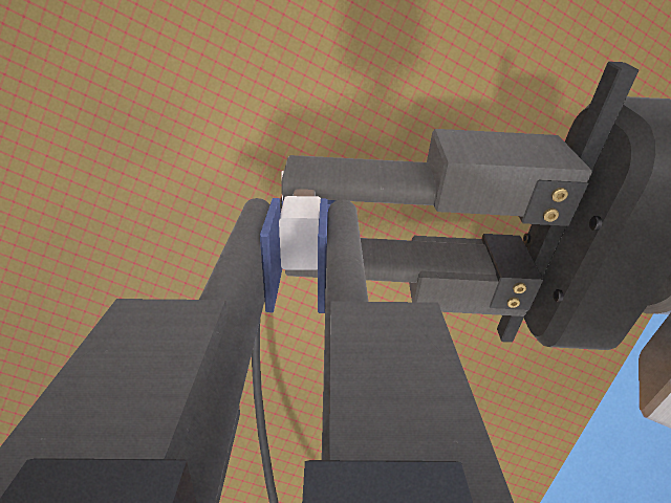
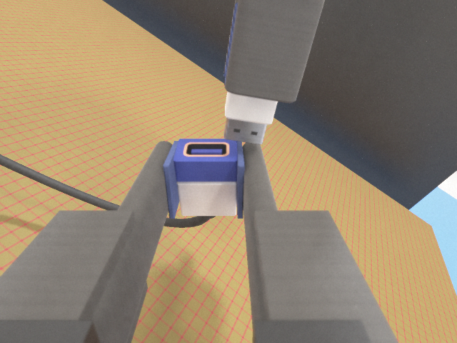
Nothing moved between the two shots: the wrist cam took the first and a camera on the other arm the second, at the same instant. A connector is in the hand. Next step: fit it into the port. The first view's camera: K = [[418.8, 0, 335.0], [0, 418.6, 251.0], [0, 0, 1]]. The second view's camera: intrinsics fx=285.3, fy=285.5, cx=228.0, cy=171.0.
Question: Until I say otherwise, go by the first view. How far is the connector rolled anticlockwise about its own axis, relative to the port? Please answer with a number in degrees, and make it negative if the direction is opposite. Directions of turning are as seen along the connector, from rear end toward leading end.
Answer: +1
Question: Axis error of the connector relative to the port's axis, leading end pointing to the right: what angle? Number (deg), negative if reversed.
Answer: +7
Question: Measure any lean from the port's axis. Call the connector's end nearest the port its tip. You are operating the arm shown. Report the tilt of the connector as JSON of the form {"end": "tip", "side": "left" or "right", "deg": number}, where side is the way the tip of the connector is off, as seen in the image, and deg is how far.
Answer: {"end": "tip", "side": "right", "deg": 7}
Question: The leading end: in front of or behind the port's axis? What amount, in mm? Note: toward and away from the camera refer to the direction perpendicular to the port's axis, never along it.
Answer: 14 mm in front
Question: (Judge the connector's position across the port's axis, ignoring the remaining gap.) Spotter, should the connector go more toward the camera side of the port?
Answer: No
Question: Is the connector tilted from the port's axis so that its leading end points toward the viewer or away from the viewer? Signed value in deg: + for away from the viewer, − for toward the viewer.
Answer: +11
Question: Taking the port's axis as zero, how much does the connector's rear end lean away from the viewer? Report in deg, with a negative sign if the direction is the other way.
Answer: -11
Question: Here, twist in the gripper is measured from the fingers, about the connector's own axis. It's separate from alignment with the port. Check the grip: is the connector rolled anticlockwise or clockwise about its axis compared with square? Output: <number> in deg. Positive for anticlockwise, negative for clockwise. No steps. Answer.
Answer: 0
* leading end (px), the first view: [304, 209]
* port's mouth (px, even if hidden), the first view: [307, 235]
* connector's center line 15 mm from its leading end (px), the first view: [302, 228]
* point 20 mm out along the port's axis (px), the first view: [312, 270]
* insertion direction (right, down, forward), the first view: [-0.14, -0.62, 0.77]
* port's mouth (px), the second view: [206, 149]
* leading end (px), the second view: [242, 138]
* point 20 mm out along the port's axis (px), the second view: [204, 102]
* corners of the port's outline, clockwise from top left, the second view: [187, 143], [226, 143], [226, 155], [185, 155]
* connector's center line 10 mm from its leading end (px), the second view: [247, 114]
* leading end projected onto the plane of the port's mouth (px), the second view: [242, 147]
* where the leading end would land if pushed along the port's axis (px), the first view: [303, 203]
